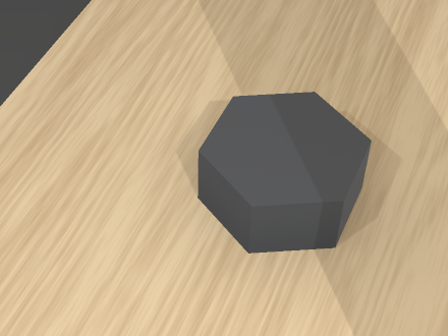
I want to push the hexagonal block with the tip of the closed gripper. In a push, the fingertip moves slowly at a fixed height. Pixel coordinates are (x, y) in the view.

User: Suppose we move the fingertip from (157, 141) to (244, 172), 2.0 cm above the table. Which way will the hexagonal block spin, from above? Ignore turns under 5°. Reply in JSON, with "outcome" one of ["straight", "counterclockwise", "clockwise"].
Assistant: {"outcome": "counterclockwise"}

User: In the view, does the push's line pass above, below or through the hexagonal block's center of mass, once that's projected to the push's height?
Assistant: Below it

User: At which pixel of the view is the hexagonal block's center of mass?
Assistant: (282, 169)
